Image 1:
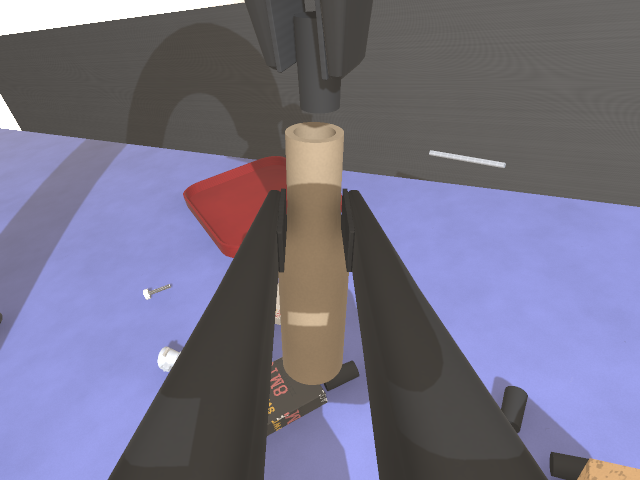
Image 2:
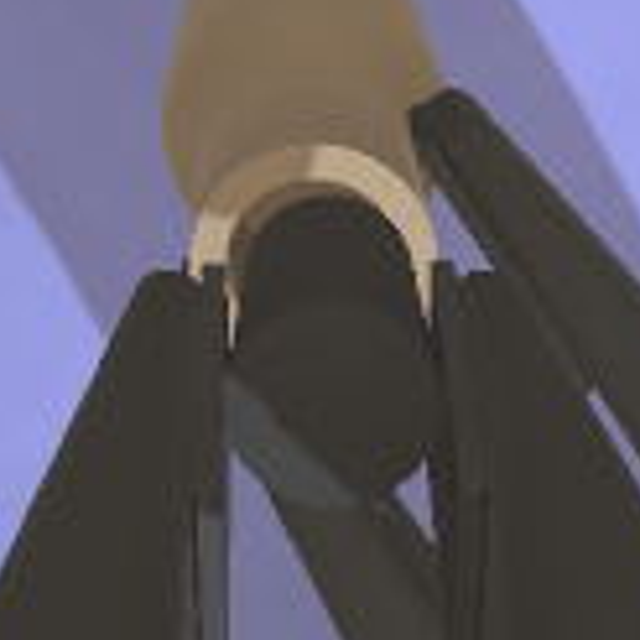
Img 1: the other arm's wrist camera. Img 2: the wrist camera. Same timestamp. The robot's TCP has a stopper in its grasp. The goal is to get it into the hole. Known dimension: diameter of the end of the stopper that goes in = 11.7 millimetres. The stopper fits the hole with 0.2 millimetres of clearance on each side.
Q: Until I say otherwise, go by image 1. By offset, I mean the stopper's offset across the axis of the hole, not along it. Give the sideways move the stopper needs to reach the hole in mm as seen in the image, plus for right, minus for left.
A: -1.5 mm

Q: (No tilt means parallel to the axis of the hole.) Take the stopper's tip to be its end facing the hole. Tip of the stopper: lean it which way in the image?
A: Left

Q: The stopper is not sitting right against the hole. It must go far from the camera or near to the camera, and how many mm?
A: Near to the camera, by 0.6 mm.

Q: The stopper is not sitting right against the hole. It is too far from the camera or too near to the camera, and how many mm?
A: Too far from the camera, by 0.6 mm.

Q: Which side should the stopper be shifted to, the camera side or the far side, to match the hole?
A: The camera side, 0.6 mm.
